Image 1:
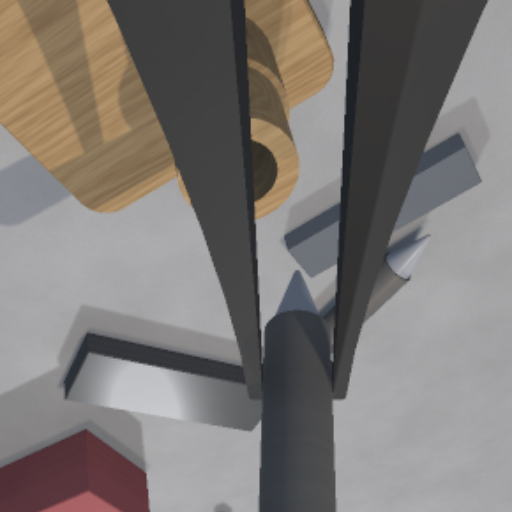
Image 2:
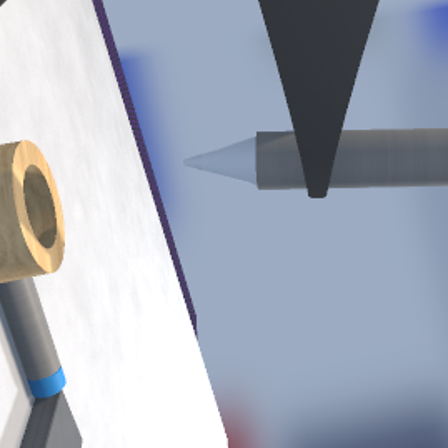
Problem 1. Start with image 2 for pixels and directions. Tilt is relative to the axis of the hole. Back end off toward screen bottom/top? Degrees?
Toward screen bottom, 9°
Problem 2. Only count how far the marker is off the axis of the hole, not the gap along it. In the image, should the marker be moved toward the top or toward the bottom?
Bottom
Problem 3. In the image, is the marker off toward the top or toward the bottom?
Top
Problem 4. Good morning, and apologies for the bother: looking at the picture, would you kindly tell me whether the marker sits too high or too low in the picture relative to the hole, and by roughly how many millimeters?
Too high, by 4.4 mm
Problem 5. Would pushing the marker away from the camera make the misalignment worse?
Yes
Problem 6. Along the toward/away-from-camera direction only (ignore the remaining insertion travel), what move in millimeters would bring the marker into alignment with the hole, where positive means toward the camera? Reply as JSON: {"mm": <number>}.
{"mm": 9.3}
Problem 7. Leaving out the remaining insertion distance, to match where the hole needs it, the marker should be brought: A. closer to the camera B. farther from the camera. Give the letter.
A
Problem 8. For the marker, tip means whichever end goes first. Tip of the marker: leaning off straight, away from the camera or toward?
Away
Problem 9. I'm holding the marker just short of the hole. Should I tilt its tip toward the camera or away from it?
Toward the camera.
